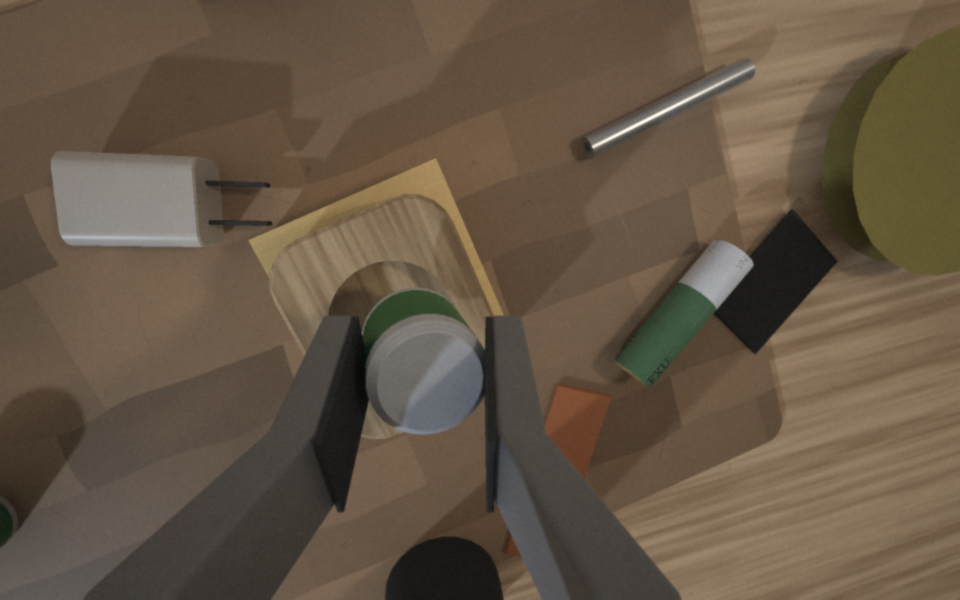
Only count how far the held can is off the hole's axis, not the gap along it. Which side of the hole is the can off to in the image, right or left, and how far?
Right, 4.7 mm
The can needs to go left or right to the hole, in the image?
Left
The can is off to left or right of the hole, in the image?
Right
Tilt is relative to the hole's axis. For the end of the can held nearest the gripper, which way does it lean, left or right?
right
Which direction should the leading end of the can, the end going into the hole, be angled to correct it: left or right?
right
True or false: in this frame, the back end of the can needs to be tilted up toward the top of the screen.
True
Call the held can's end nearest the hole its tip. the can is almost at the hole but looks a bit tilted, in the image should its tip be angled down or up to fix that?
its tip should be angled down.
